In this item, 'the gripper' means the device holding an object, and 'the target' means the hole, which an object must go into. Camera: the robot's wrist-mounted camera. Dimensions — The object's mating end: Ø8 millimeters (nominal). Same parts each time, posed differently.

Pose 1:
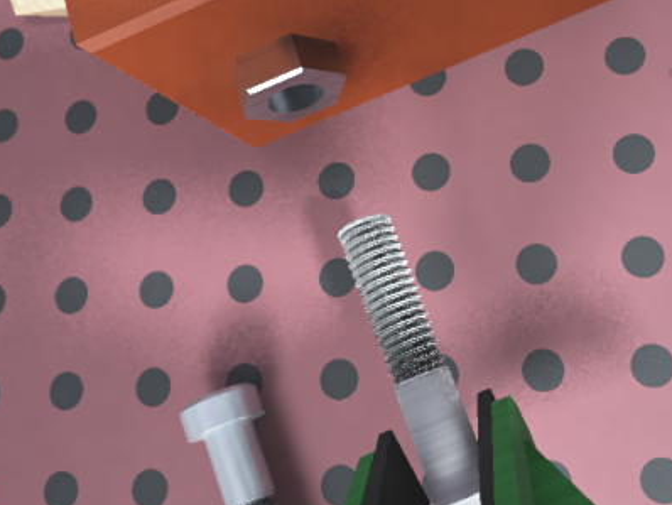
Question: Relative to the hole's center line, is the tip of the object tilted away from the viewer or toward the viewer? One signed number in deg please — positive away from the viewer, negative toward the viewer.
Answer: 1
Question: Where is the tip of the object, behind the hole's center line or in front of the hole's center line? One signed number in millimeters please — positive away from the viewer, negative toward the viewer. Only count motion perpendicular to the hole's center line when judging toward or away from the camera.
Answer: 0.3

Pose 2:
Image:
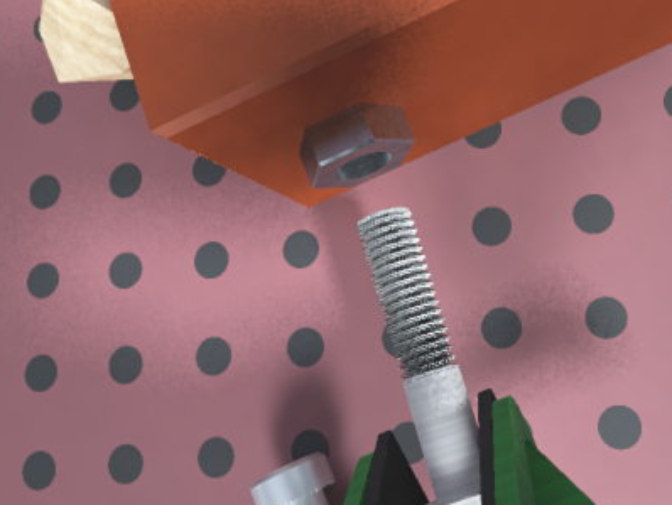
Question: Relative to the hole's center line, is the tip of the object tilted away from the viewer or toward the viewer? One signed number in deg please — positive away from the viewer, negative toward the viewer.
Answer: -1
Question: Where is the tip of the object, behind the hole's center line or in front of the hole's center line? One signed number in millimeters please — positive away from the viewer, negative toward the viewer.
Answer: -0.1

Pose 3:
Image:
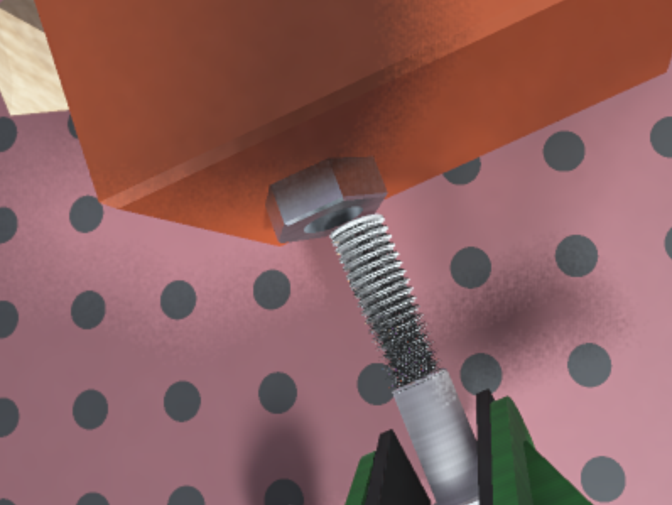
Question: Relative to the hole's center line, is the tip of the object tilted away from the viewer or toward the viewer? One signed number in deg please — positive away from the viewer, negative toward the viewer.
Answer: -2
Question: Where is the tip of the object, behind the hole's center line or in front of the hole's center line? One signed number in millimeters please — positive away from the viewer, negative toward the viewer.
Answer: 1.5

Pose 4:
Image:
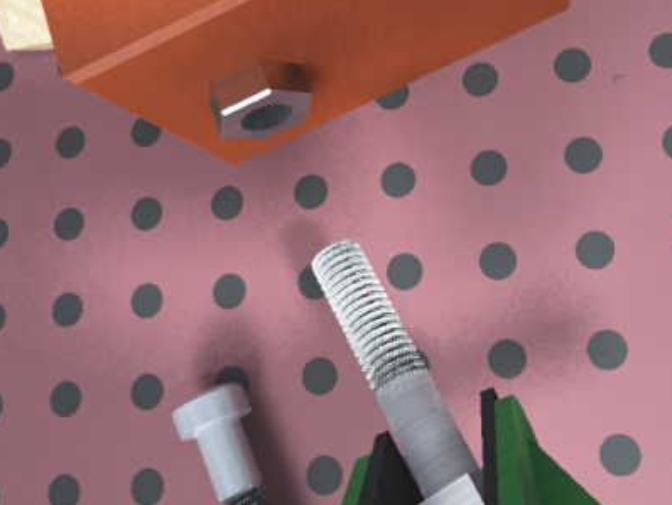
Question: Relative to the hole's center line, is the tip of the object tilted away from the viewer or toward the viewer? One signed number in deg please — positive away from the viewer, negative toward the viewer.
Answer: 14
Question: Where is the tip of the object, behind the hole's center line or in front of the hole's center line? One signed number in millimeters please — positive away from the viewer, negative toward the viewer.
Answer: -1.6

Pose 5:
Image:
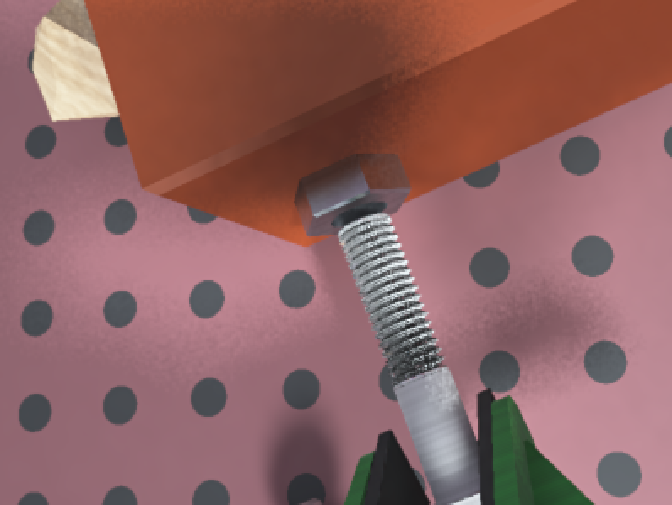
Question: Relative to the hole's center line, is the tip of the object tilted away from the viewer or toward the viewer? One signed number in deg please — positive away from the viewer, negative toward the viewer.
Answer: 0
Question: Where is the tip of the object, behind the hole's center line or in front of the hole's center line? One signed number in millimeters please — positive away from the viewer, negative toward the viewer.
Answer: 0.0

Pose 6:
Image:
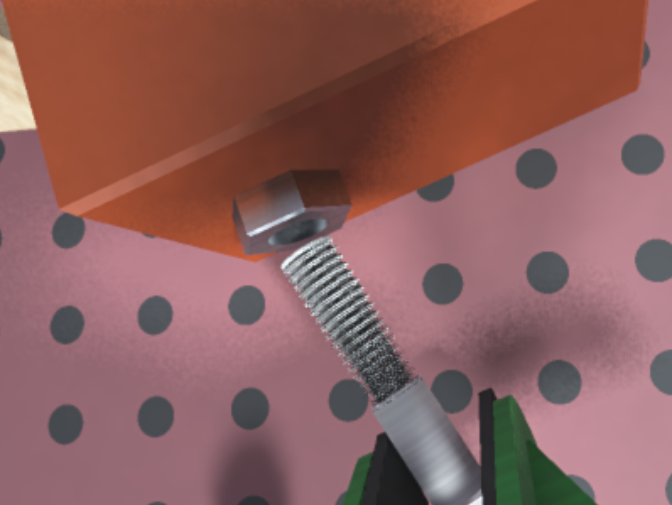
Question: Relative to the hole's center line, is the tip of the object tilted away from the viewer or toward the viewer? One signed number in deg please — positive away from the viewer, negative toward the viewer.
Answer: -5
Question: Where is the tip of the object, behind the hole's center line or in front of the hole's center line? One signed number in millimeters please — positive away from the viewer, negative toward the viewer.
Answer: 0.0

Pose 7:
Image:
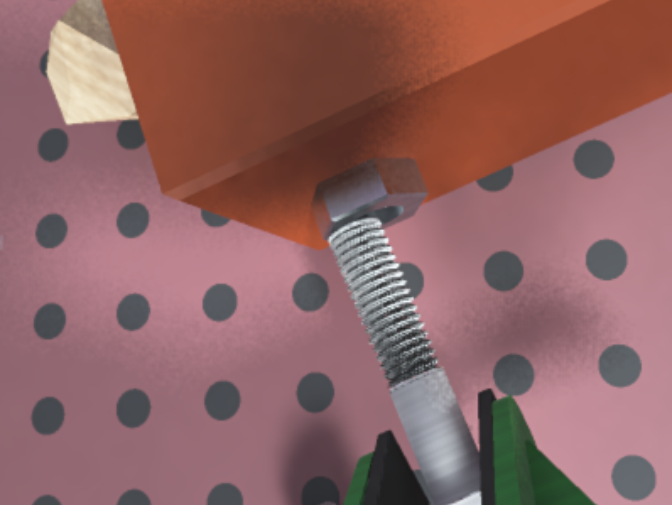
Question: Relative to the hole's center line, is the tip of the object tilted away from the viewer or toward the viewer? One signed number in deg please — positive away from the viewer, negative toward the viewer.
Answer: 1
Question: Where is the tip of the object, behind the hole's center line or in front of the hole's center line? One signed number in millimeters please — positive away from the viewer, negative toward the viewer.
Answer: 0.2

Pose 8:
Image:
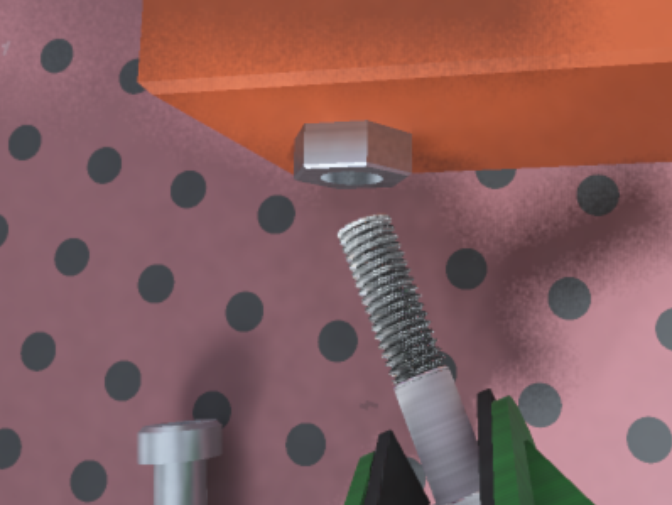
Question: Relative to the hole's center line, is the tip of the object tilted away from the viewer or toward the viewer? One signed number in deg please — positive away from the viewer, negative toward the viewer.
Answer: 8
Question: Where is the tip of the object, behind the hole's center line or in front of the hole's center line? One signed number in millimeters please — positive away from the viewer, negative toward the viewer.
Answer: 5.1
